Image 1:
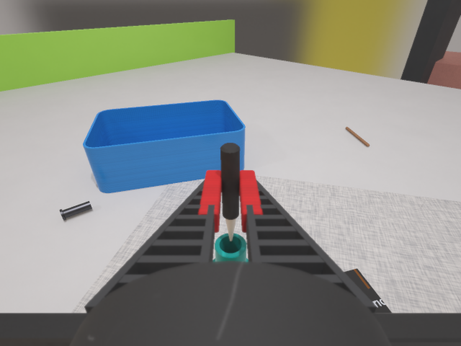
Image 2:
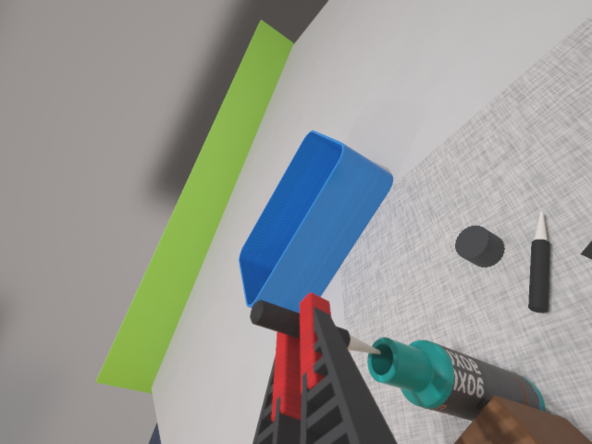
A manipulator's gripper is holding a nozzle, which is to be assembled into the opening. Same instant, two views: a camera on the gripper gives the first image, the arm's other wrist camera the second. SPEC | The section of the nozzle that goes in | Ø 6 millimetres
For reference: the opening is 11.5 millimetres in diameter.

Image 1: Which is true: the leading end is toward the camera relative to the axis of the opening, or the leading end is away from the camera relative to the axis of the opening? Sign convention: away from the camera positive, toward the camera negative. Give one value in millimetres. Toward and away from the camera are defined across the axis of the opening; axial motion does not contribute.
2.5

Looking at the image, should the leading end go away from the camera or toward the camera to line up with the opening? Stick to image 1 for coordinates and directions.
Toward

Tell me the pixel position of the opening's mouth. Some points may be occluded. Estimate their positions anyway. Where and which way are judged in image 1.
(230, 244)

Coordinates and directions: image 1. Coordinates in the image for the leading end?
(231, 240)

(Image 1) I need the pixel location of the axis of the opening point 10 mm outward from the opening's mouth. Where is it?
(230, 230)

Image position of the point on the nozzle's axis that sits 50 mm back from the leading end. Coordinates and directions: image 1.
(230, 156)

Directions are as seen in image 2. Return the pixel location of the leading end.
(379, 352)

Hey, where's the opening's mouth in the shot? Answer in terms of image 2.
(381, 359)

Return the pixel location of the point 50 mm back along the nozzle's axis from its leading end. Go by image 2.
(267, 315)

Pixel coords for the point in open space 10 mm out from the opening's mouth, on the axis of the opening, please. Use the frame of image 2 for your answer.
(361, 352)

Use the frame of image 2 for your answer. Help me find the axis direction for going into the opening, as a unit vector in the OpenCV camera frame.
[0.83, 0.40, 0.38]

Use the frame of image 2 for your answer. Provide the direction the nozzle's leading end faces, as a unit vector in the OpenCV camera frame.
[0.83, 0.40, 0.38]

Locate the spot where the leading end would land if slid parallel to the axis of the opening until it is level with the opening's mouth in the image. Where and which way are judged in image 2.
(379, 352)

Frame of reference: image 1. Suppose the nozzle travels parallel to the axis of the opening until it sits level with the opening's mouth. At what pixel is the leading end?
(231, 240)
